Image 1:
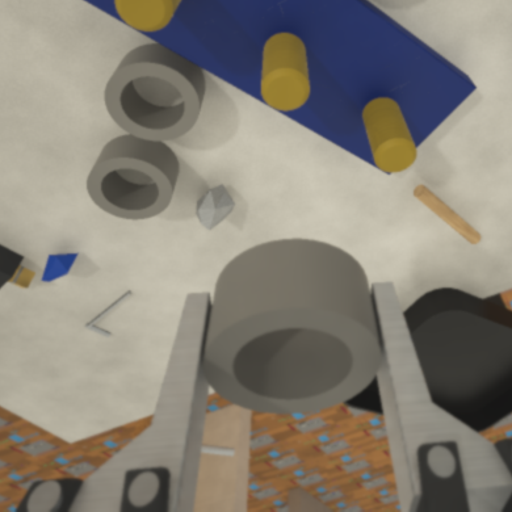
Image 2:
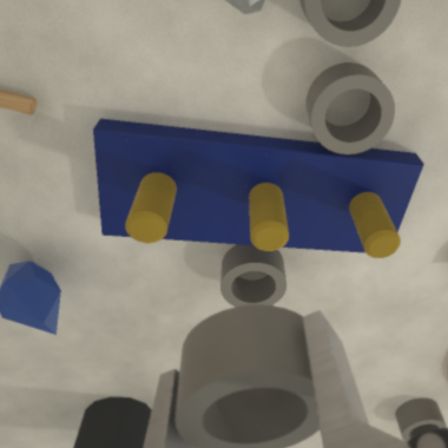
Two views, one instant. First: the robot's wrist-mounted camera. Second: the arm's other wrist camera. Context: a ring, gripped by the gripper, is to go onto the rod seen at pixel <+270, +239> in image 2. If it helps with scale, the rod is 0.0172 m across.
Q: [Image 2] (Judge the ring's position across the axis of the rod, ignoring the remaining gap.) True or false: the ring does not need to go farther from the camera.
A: False
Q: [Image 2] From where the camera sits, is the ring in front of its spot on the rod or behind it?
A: in front
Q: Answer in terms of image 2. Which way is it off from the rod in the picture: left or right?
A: Left
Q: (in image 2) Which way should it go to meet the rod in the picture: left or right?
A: Right
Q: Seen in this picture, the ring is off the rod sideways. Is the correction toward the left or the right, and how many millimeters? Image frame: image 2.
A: Toward the right, 9 mm
